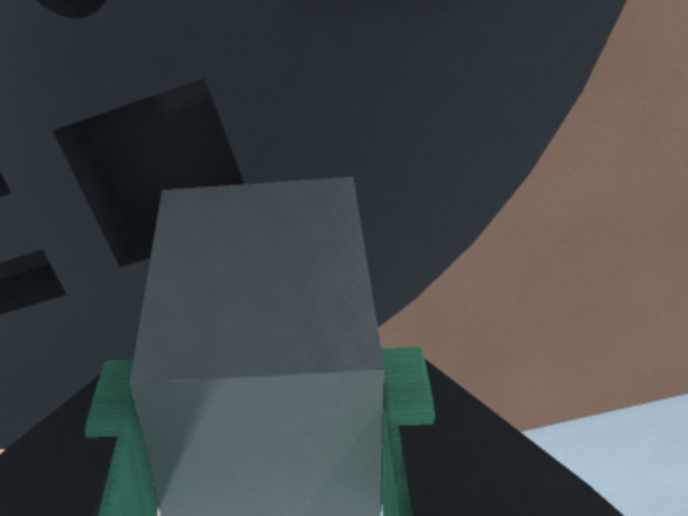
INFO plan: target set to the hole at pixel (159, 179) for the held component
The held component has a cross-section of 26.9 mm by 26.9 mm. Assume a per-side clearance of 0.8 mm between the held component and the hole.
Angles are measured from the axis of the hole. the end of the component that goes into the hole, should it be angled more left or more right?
right
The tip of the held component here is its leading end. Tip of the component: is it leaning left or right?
Left.
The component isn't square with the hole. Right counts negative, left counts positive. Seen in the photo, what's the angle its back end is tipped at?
-2.6°
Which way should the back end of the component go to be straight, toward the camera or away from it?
Toward the camera, by 4.7°.
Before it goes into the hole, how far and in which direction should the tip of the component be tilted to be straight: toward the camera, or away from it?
4.7° away from the camera
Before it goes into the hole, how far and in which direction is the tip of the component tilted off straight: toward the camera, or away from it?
4.7° toward the camera
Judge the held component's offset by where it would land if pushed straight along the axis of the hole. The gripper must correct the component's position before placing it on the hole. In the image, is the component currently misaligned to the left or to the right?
To the right
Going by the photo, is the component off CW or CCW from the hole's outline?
It's off 14.7° CW.
